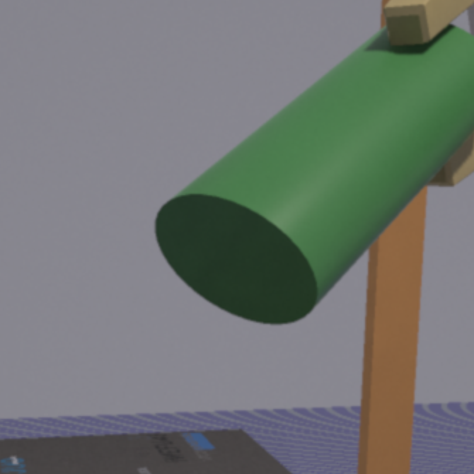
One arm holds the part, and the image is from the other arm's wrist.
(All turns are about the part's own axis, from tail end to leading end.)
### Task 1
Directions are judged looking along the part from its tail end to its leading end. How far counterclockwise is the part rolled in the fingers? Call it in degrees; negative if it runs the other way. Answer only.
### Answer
17
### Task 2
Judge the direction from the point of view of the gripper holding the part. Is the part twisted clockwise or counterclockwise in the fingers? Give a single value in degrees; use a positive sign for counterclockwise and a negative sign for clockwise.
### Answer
17
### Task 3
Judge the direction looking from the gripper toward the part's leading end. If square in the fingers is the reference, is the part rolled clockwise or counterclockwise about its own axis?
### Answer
Counterclockwise
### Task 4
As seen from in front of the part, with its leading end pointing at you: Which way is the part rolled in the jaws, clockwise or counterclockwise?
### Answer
Clockwise
